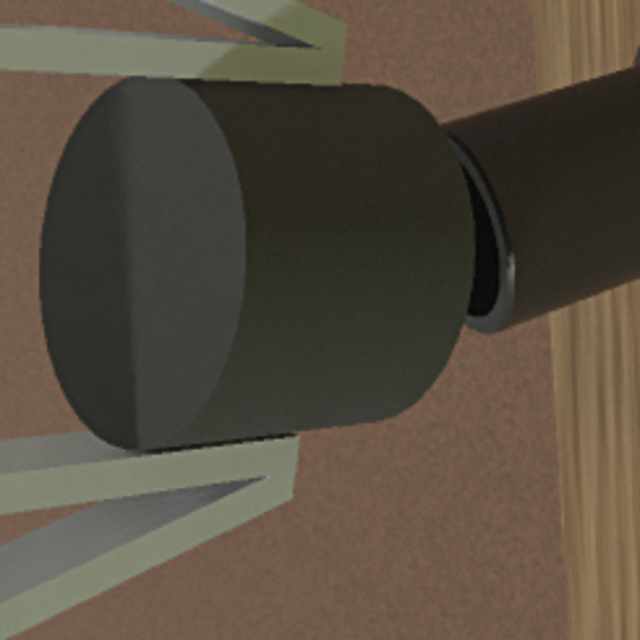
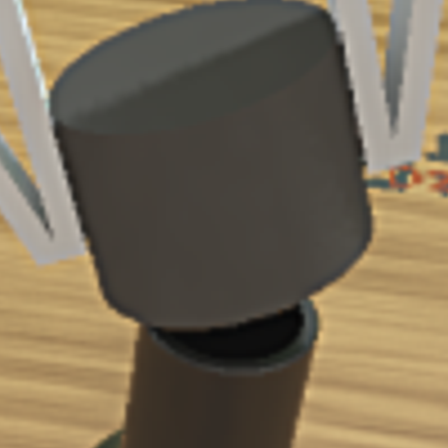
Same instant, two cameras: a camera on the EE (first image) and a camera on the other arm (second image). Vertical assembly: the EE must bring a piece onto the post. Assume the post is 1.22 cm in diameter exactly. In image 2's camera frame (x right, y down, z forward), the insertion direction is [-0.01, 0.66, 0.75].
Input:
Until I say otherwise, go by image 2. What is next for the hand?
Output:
Swing the piece's back end 21° to the right and 8° toward the viewer, pivoting on its leading end. Then slide it straight on.
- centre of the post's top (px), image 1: (455, 232)
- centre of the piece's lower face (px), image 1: (368, 251)
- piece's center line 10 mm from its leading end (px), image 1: (206, 256)
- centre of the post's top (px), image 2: (230, 312)
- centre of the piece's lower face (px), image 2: (235, 256)
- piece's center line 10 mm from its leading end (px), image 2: (202, 119)
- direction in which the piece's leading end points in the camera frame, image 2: [0.31, 0.77, 0.56]
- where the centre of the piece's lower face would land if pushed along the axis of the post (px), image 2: (224, 315)
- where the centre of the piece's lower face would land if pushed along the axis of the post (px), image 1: (451, 223)
